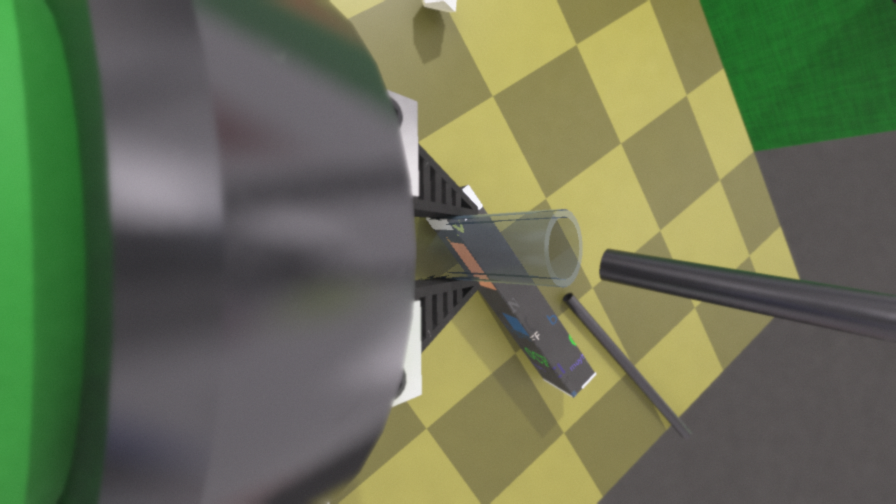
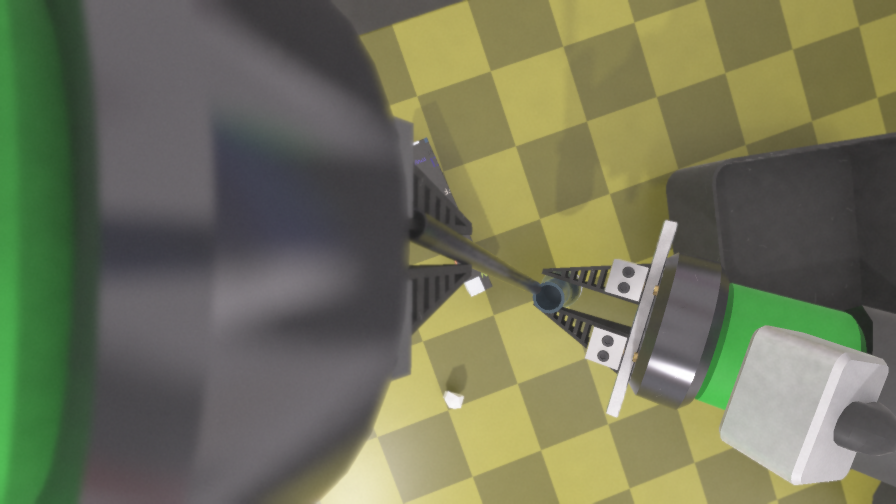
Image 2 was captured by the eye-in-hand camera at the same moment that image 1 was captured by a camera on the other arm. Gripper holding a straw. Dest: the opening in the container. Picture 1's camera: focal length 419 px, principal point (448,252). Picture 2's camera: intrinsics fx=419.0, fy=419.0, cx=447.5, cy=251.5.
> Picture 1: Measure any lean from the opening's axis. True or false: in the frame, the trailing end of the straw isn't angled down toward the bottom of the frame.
False
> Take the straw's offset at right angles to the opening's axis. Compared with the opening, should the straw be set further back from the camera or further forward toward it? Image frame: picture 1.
Further forward
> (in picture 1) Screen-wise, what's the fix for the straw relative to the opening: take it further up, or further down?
Take it further up on the screen.
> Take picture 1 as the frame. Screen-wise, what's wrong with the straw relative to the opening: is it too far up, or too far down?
It's too far down on the screen.
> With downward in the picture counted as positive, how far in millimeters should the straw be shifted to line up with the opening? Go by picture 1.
-3 mm
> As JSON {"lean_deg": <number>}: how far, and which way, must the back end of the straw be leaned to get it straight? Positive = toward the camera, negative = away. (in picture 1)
{"lean_deg": 4}
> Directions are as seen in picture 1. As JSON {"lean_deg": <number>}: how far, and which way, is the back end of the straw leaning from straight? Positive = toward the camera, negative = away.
{"lean_deg": -4}
